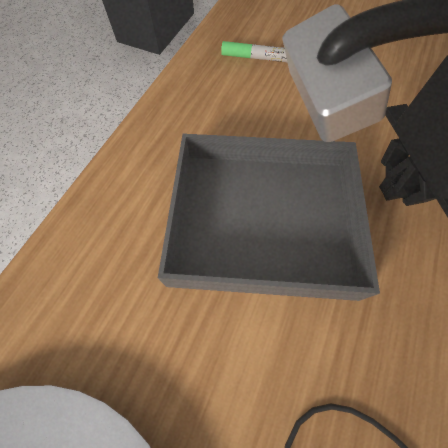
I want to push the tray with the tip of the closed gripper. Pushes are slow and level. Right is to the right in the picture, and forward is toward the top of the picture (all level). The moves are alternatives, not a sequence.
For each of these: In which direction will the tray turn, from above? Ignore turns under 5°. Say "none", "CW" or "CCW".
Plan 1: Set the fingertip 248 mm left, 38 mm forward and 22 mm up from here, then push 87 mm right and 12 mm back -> CW
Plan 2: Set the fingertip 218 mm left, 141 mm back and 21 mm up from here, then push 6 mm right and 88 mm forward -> CW
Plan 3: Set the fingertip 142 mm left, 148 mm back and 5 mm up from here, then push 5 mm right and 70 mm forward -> none
